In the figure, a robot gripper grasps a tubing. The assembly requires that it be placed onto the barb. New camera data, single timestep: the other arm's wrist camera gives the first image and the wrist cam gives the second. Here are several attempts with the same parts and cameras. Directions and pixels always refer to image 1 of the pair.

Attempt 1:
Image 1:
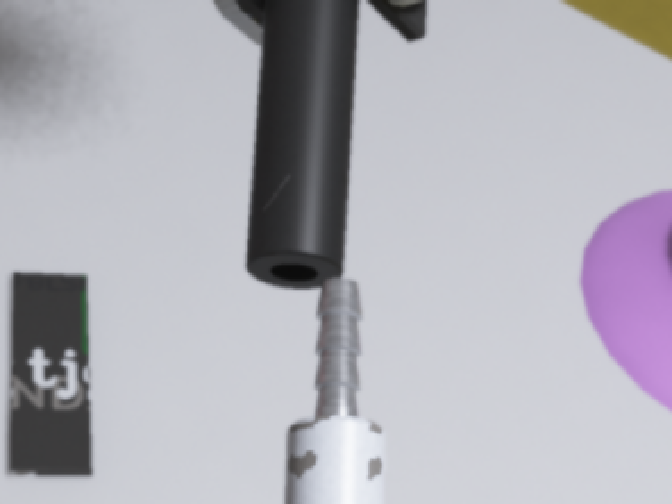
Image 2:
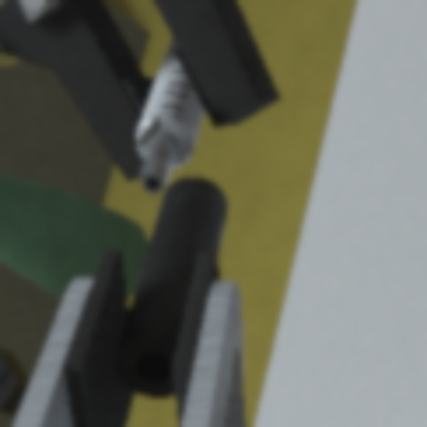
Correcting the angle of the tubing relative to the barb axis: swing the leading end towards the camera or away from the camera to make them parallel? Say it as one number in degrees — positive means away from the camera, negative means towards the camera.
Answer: 1
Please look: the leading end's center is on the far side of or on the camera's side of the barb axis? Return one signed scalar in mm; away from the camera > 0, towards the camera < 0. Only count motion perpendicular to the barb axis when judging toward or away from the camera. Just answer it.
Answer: 5.4
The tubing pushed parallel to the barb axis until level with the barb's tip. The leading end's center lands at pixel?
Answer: (293, 300)
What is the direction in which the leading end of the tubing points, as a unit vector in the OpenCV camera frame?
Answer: [-0.06, 0.98, -0.18]

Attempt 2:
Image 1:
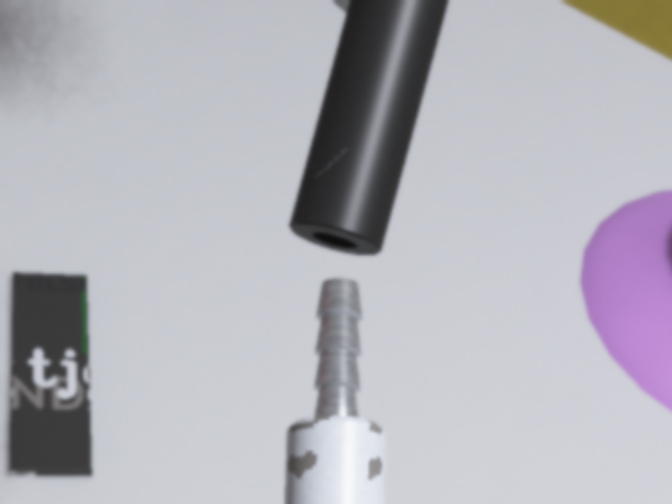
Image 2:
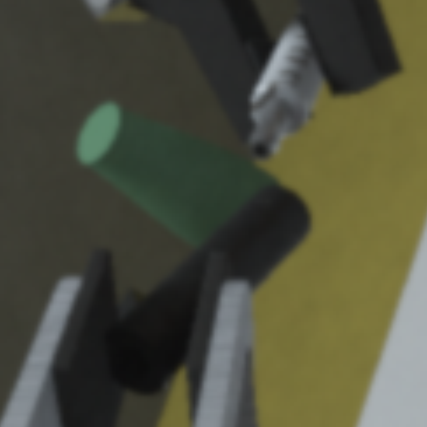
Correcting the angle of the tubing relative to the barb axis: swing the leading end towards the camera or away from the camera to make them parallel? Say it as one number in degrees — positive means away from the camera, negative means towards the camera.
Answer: -9
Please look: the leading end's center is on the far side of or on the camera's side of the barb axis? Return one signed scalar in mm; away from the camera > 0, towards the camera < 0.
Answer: 8.0
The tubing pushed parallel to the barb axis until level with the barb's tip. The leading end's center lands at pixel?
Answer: (332, 310)
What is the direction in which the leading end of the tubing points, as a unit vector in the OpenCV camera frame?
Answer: [-0.26, 0.97, -0.01]

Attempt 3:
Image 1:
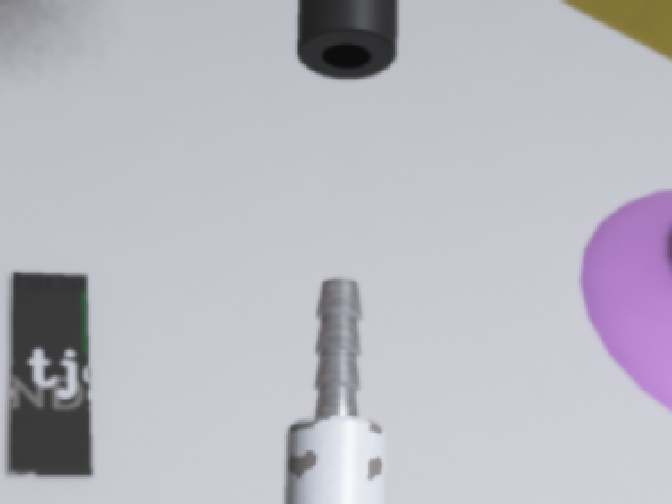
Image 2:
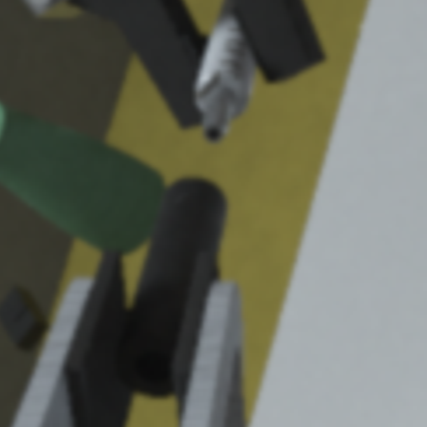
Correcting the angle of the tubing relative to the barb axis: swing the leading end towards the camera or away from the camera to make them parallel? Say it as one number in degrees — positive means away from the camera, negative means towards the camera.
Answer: 0
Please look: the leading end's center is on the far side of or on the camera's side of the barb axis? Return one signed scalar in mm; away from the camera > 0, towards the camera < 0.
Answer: 0.0
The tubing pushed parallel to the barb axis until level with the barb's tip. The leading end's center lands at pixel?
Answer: (340, 284)
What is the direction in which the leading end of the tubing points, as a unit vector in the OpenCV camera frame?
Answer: [-0.03, 0.99, -0.16]

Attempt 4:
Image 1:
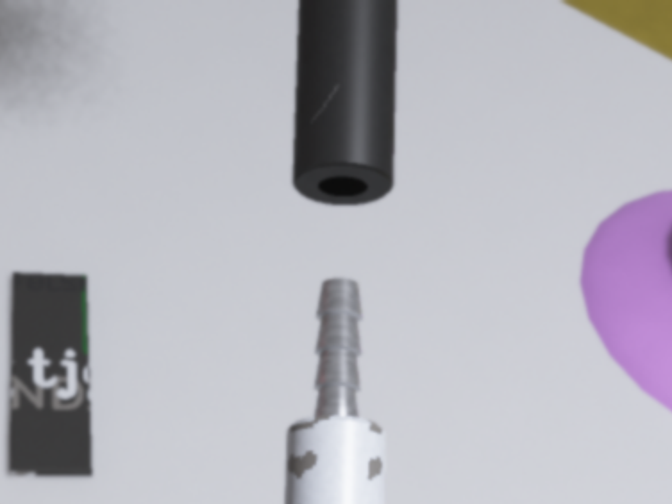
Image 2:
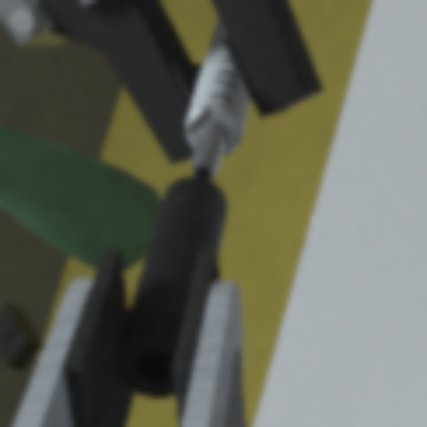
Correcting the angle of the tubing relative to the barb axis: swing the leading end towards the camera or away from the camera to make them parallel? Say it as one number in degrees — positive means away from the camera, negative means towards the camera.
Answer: 0
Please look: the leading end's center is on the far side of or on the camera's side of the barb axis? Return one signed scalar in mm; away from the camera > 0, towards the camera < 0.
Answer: 0.0
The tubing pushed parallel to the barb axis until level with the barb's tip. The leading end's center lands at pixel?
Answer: (340, 284)
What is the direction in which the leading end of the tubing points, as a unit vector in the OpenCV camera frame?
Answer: [-0.03, 0.99, -0.16]

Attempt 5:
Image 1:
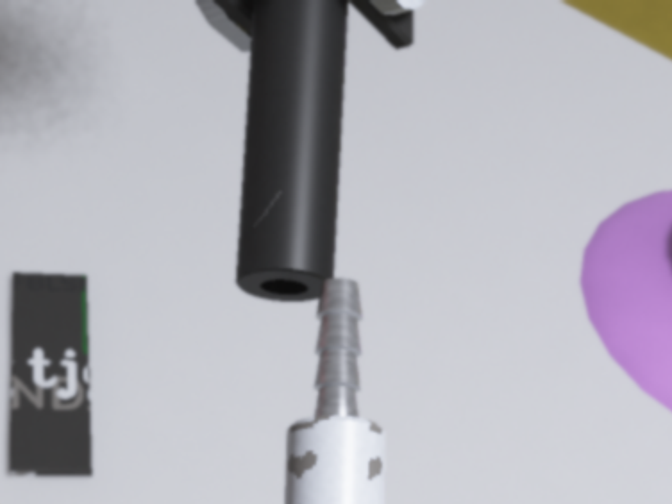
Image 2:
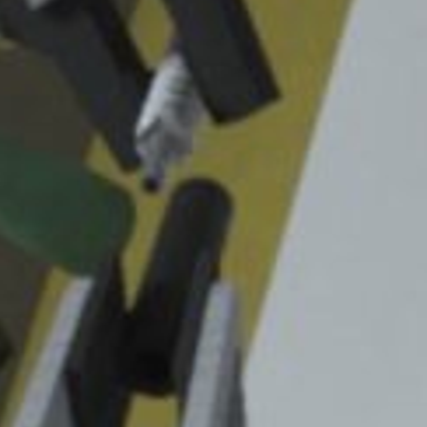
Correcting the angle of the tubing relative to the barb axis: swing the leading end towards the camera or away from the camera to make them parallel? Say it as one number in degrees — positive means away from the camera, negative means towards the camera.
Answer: -1
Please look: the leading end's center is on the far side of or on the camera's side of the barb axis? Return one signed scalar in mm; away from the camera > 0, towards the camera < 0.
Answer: 6.0
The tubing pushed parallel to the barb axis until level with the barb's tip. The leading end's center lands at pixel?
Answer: (283, 302)
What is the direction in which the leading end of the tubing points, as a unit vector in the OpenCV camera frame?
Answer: [-0.05, 0.99, -0.15]

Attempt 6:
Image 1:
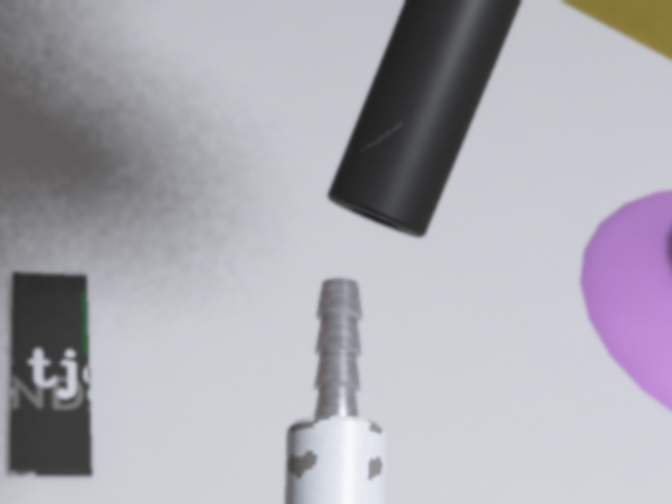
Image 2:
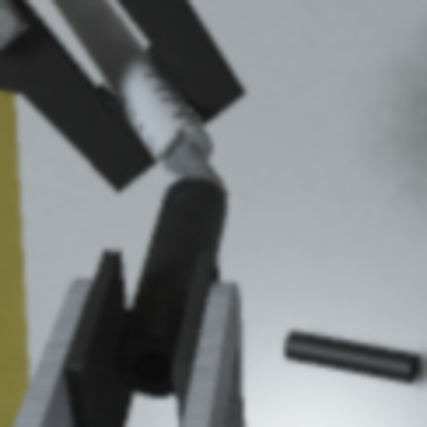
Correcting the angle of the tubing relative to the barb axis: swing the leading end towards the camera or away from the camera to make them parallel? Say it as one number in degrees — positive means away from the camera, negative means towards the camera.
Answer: -18
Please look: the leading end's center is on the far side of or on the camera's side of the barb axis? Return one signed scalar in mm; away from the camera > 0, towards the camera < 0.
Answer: -5.2
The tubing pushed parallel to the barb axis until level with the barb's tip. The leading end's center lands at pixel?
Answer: (373, 266)
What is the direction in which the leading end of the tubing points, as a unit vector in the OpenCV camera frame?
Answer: [-0.38, 0.91, 0.15]
